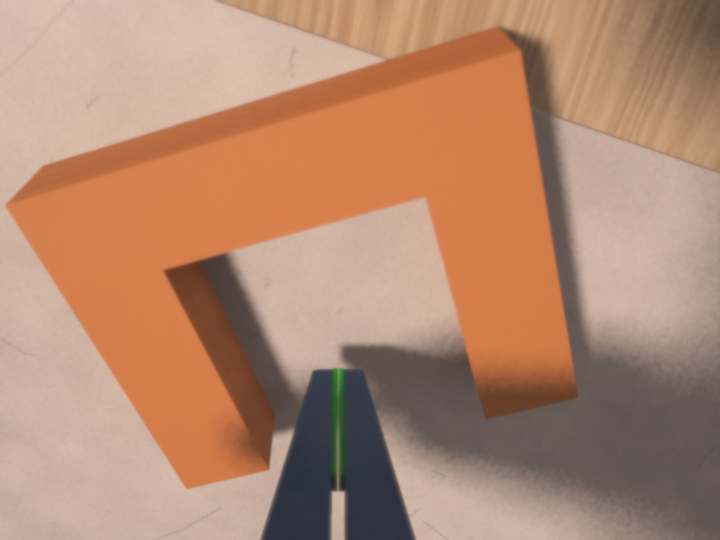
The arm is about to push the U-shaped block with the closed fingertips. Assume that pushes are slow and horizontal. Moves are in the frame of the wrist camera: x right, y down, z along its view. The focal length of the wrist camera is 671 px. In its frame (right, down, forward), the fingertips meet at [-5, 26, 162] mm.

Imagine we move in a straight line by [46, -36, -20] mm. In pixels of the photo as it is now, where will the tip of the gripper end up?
[551, 220]

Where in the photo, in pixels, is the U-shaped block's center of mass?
[311, 259]

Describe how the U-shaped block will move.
It slides, and turns counterclockwise by about 20° (seen from above).

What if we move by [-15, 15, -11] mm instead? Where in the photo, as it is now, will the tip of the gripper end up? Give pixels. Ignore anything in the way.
[267, 451]

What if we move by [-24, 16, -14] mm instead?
[226, 459]
